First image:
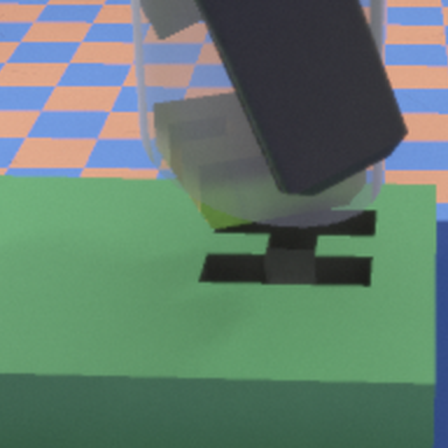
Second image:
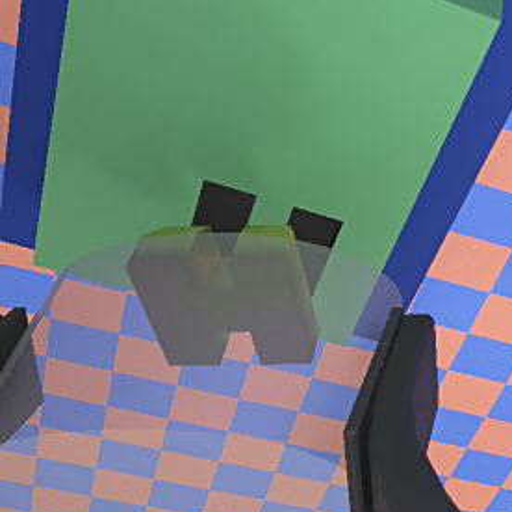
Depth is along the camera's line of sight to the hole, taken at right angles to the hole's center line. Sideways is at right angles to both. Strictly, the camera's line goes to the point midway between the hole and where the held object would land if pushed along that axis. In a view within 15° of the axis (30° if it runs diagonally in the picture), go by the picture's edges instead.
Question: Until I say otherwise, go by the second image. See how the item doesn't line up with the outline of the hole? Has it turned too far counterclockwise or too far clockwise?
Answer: counterclockwise
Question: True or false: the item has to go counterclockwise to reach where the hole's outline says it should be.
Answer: False.
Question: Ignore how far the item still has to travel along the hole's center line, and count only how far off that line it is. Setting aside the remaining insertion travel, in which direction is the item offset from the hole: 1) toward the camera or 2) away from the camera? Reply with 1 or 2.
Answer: 1
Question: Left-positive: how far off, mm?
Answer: 1.2 mm
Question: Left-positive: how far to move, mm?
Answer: -1.2 mm
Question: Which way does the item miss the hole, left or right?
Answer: left
